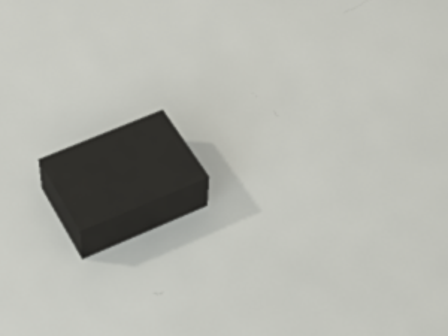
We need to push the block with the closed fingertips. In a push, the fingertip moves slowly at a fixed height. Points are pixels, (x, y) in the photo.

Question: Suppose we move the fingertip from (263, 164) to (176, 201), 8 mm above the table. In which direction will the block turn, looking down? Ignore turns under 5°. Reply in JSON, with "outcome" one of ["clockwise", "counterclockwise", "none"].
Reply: {"outcome": "clockwise"}
